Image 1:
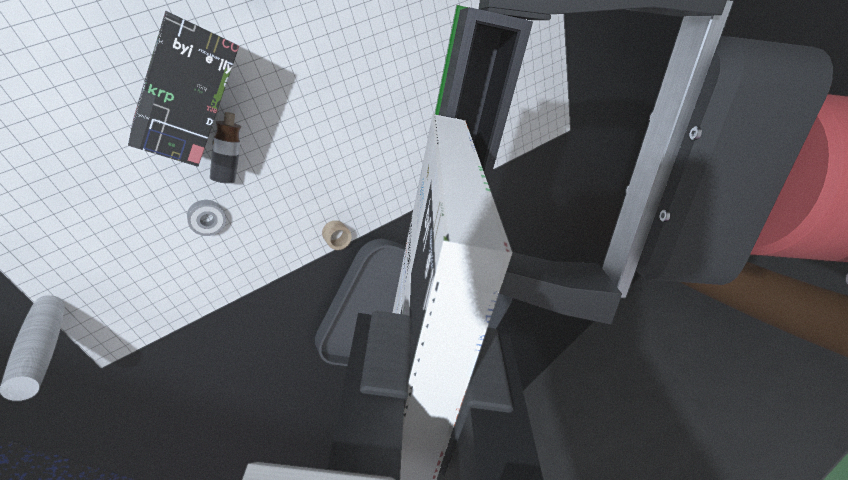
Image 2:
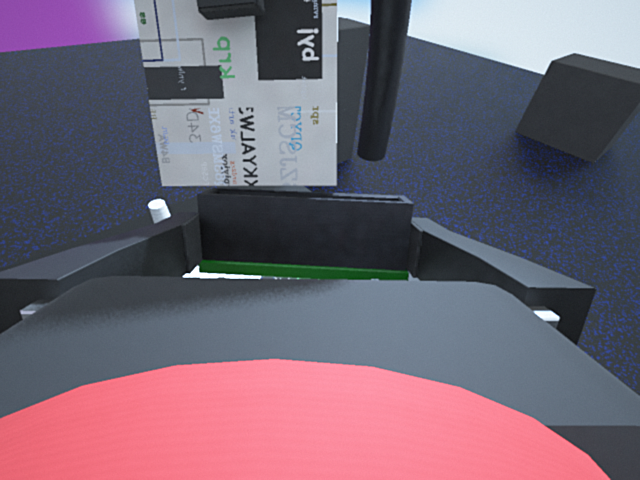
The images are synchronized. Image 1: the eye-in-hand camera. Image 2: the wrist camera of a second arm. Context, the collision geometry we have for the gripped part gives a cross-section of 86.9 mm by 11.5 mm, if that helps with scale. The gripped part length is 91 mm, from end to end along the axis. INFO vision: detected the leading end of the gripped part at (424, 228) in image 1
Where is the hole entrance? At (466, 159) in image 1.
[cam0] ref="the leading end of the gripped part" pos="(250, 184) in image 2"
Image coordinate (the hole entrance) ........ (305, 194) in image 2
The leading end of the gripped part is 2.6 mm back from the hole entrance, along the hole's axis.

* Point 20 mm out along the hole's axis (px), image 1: (472, 175)
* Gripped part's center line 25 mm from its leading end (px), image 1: (424, 261)
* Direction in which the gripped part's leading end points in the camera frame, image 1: [0.00, -0.48, 0.88]
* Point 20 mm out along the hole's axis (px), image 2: (306, 151)
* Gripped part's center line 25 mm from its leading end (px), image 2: (247, 132)
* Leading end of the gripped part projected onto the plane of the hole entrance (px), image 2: (251, 189)
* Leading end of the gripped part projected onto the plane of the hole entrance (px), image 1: (424, 225)
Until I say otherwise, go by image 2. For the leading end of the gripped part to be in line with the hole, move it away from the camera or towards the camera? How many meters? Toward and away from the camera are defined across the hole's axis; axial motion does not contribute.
0.0153 m towards
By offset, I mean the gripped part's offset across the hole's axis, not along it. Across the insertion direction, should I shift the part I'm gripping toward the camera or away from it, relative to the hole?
I should shift it toward the camera.
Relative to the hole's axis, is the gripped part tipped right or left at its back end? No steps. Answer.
Left
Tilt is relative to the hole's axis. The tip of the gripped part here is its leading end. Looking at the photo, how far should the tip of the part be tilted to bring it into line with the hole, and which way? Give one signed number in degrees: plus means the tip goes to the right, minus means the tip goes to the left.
-2°
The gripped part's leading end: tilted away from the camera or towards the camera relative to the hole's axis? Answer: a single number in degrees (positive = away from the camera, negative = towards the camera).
-1
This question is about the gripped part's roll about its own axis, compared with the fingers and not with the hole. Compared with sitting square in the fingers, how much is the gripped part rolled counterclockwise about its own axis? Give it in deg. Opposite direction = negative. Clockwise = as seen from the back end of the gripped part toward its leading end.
0
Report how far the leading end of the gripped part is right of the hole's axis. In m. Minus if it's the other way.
-0.0268
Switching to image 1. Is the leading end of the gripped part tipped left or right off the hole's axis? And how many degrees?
1 degree right
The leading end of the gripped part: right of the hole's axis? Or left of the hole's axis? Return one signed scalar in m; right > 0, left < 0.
-0.0198
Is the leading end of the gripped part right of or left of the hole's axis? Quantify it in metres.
0.0198 m left
